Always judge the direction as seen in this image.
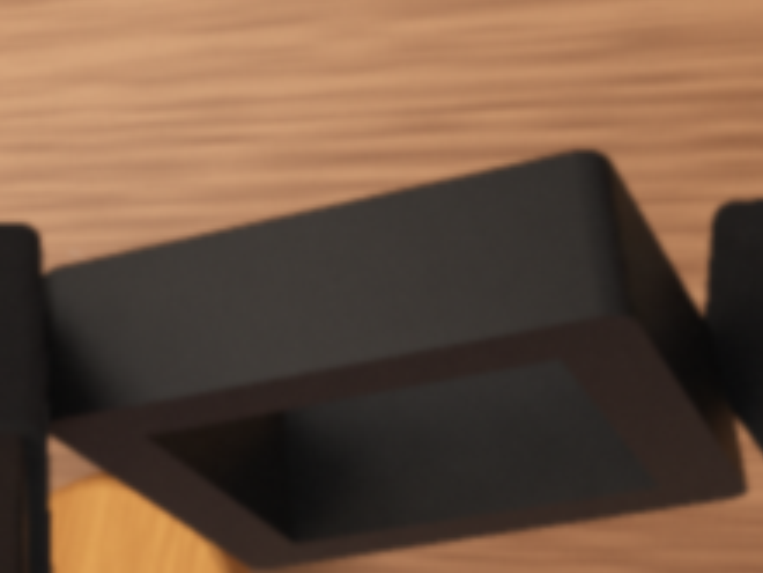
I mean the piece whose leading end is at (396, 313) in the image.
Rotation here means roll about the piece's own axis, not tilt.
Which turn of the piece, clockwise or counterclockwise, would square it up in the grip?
Clockwise

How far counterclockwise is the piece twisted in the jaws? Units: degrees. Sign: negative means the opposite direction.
26
